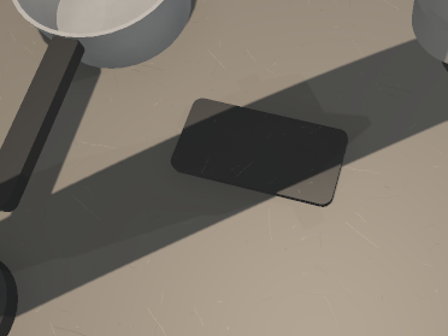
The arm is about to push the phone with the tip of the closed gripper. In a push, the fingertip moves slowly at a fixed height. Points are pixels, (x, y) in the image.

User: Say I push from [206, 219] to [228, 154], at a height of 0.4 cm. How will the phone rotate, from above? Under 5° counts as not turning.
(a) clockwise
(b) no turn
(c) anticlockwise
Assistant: a
